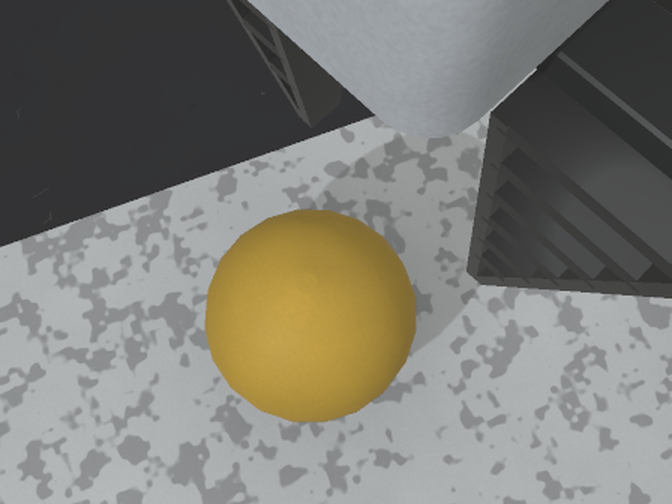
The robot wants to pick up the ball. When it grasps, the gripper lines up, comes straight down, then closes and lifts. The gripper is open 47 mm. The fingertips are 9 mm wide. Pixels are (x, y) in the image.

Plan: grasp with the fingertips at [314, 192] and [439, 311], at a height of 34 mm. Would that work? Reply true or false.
false
